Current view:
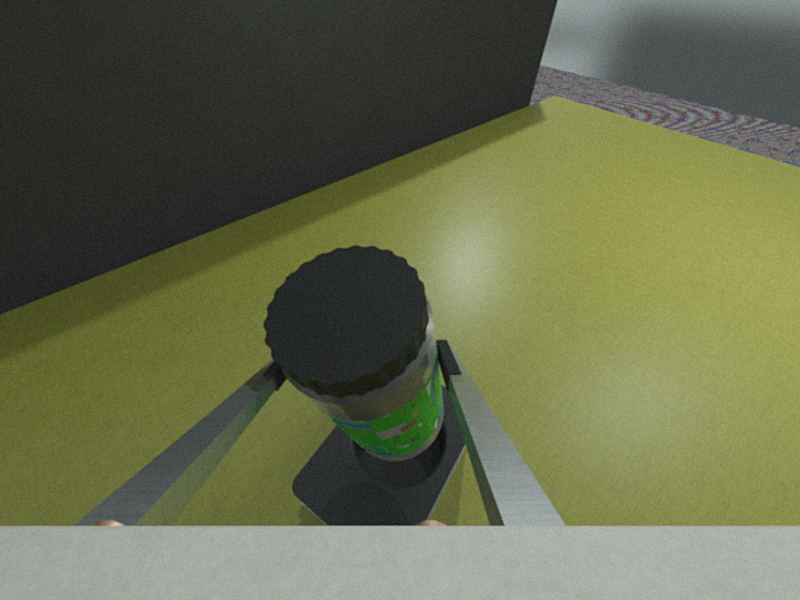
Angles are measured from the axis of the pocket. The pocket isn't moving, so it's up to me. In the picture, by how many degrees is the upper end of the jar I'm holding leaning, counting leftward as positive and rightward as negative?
8°
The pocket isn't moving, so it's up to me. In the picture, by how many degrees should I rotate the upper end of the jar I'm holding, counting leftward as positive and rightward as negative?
-8°
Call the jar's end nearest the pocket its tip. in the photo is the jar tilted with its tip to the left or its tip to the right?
right
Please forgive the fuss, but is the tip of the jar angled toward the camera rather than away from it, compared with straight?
No
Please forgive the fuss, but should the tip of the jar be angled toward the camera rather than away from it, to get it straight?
Yes
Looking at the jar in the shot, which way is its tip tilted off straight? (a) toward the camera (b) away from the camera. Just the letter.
b
